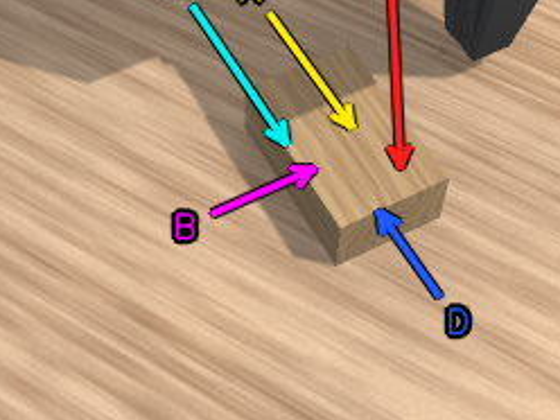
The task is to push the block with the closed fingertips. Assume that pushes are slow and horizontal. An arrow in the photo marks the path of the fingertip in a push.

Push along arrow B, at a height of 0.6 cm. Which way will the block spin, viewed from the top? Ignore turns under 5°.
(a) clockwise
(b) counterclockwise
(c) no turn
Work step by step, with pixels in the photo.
The push goes from (213, 213) to (312, 169).
In the photo, it goes mostly right.
The center of mass is at (342, 152).
The push's line passes through the center of mass.
Pushing right, through the center of mass, slides it with almost no turn.
Answer: c
